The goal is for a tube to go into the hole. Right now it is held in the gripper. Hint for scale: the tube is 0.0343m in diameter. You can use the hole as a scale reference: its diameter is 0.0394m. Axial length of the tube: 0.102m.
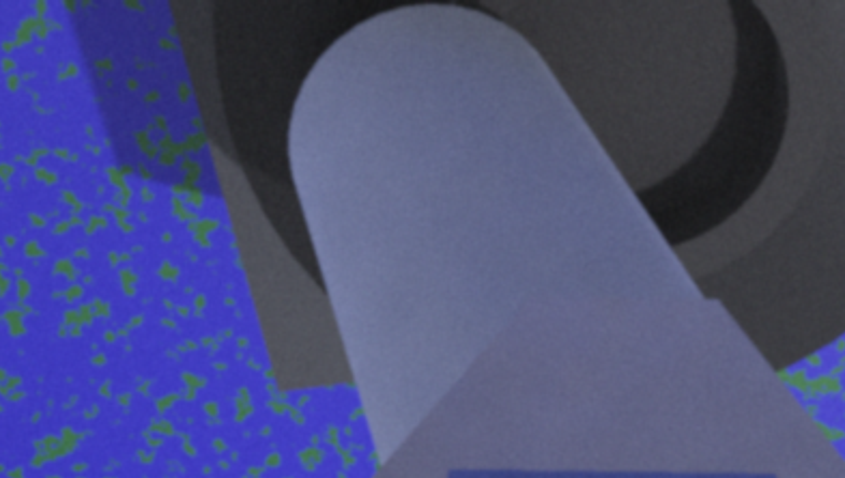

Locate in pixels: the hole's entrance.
(633, 110)
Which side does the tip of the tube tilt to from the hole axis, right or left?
Left
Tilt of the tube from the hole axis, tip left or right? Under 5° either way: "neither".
Left
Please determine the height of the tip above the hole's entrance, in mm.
4.7 mm
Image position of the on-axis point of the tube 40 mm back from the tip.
(502, 295)
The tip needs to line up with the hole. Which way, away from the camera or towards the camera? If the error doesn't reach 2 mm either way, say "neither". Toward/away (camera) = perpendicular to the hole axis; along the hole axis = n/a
neither
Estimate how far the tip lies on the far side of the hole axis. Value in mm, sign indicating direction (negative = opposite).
0.2
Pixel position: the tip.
(430, 144)
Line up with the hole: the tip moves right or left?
Right
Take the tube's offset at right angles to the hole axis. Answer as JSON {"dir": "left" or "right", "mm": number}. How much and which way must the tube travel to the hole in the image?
{"dir": "right", "mm": 25.4}
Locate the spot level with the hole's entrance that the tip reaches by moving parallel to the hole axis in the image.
(431, 129)
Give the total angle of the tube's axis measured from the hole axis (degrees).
11°
